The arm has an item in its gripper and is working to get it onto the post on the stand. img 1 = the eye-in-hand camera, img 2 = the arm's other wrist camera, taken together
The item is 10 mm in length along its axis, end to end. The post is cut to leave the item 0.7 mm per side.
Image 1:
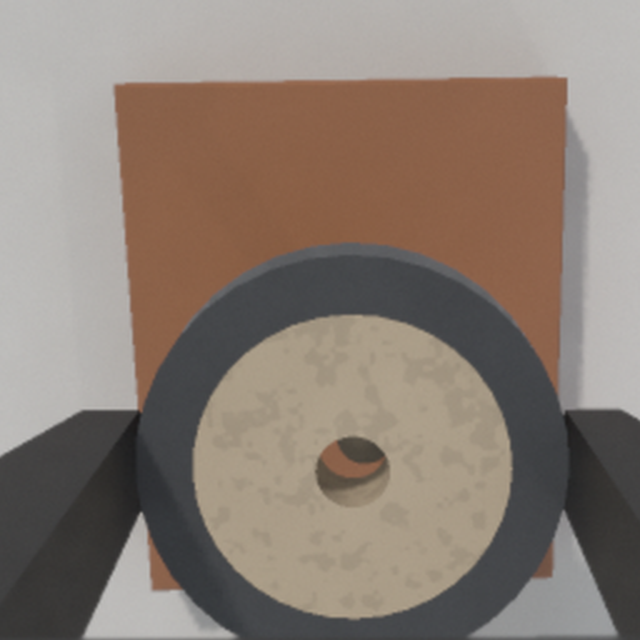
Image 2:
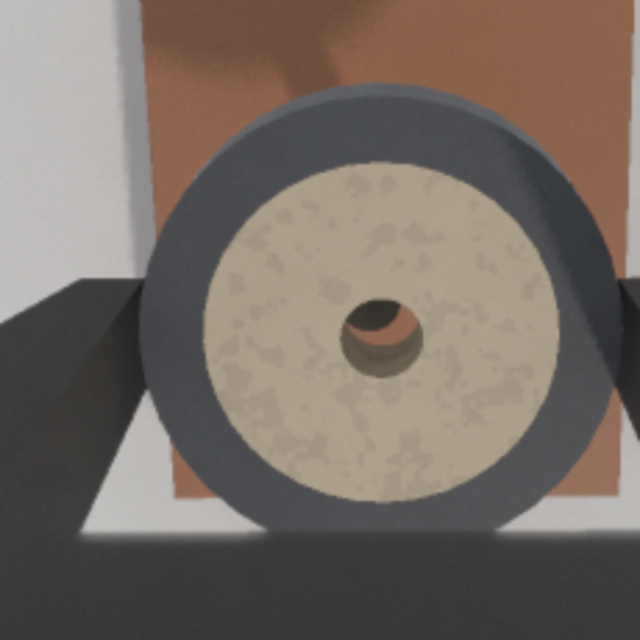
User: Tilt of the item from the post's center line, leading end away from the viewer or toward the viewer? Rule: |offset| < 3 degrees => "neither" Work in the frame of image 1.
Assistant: neither
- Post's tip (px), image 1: (365, 437)
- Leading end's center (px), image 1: (353, 444)
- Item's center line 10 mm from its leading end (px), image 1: (352, 471)
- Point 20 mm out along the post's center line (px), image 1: (372, 493)
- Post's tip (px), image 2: (369, 301)
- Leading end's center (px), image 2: (382, 308)
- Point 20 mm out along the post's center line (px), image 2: (358, 361)
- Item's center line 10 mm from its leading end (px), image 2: (381, 338)
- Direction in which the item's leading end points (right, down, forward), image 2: [-0.02, -0.30, 0.95]
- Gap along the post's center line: 2.8 mm
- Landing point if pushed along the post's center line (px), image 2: (383, 301)
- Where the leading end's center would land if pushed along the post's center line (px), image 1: (352, 437)
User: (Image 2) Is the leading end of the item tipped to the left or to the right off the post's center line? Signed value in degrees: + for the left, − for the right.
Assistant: 2
